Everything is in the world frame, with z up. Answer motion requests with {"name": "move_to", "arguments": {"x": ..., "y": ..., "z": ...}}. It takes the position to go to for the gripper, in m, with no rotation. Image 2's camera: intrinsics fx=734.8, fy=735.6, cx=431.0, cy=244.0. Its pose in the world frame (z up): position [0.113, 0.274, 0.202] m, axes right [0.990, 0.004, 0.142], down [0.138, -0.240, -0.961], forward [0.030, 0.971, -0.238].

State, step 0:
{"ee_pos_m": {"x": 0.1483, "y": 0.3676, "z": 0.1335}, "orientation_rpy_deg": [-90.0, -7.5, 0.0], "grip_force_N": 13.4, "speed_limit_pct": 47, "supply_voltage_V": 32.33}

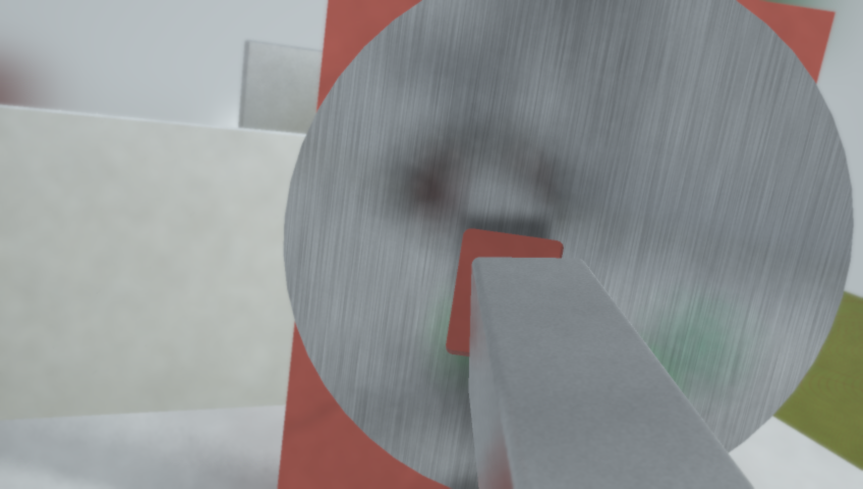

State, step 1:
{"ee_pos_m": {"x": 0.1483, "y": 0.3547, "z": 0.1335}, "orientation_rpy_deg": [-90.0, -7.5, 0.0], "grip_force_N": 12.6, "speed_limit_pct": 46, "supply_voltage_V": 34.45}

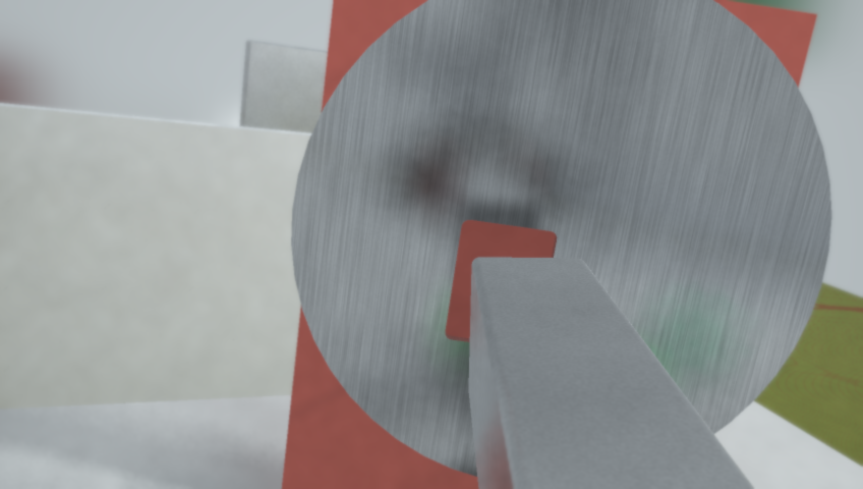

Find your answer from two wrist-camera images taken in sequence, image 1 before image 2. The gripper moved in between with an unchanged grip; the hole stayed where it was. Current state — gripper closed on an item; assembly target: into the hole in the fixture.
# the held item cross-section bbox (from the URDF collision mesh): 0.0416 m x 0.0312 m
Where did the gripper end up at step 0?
{"x": 0.1483, "y": 0.3676, "z": 0.1335}
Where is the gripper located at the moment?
{"x": 0.1483, "y": 0.3547, "z": 0.1335}
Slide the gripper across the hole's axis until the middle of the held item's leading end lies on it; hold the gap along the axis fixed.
{"name": "move_to", "arguments": {"x": 0.1448, "y": 0.3547, "z": 0.1326}}
